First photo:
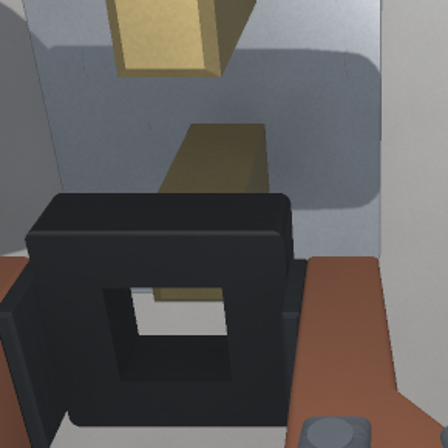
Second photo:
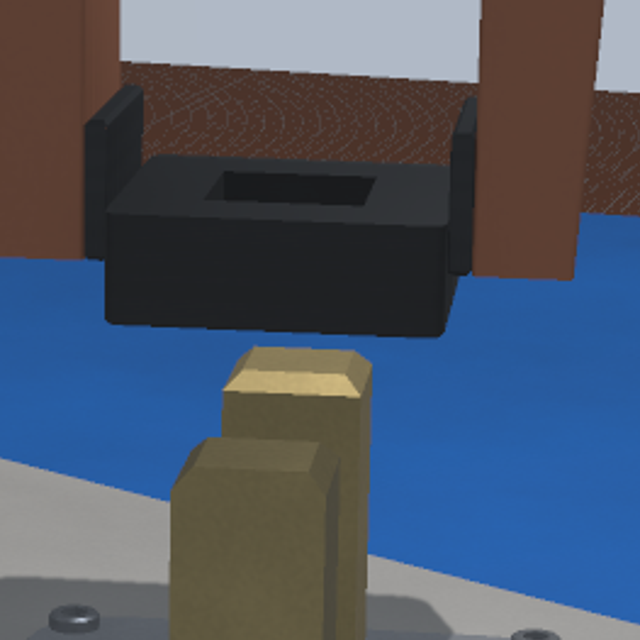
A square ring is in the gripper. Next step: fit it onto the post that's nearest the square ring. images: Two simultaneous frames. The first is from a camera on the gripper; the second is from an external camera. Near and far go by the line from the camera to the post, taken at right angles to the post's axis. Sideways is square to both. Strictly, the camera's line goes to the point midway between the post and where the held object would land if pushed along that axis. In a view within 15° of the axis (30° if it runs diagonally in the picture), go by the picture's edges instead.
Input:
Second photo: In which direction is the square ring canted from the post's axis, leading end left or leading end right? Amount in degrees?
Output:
0°
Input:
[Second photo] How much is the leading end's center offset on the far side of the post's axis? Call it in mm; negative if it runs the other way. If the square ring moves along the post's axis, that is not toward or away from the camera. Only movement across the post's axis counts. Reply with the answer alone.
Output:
+5.4
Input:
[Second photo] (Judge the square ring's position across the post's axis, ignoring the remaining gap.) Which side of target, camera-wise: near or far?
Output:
Far.
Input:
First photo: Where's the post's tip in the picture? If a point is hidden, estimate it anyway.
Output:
(191, 270)
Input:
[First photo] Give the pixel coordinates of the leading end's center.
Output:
(184, 292)
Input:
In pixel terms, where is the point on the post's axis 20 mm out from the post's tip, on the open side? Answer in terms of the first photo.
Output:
(167, 340)
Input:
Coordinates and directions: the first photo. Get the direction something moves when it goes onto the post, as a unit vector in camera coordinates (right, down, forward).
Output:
[0.00, -0.52, 0.85]
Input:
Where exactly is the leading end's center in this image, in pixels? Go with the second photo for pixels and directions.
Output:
(289, 295)
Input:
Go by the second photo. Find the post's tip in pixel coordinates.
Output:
(257, 454)
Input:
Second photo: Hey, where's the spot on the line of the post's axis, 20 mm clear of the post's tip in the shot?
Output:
(260, 263)
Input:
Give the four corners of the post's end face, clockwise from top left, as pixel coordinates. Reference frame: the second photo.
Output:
(208, 436), (319, 442), (308, 472), (193, 466)
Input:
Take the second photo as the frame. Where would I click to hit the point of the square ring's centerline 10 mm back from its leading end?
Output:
(291, 200)
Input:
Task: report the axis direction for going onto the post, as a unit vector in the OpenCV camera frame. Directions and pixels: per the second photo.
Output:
[-0.02, 0.97, 0.22]
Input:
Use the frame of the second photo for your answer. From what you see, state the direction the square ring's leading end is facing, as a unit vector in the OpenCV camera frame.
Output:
[-0.02, 0.97, 0.22]
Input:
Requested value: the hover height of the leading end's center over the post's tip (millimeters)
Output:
15.5
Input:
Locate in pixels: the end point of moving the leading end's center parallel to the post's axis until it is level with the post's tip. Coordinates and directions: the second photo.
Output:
(287, 440)
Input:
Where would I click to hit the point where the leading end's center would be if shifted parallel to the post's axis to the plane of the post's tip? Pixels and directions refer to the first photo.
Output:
(202, 241)
